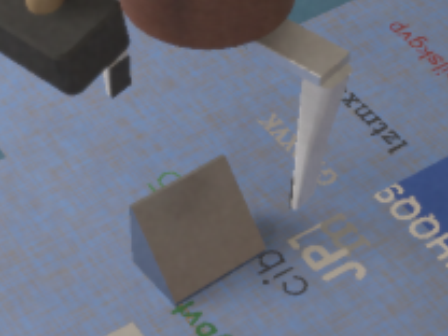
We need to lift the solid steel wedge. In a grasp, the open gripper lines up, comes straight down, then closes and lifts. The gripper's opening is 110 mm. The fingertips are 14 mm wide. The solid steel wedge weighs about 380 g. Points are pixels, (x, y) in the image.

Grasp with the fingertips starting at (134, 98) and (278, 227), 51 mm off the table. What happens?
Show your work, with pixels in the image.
Way in: clear.
Between the pads: nothing. They close 9 mm short of it.
Answer: The fingers miss it, and close on air.
